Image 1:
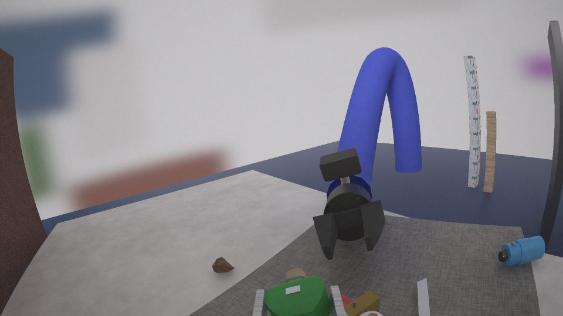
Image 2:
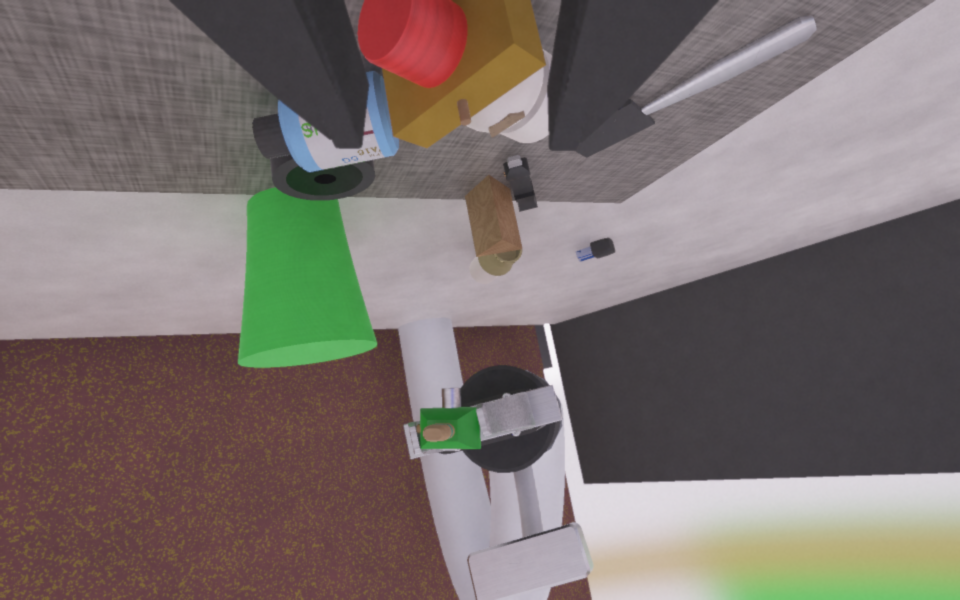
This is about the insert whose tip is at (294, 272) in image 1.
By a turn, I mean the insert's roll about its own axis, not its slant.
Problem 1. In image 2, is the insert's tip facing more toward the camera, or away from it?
toward
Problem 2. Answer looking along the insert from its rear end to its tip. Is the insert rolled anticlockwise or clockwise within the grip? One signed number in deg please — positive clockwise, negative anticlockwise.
-13
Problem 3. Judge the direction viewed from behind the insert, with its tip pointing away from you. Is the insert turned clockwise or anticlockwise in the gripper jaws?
anticlockwise
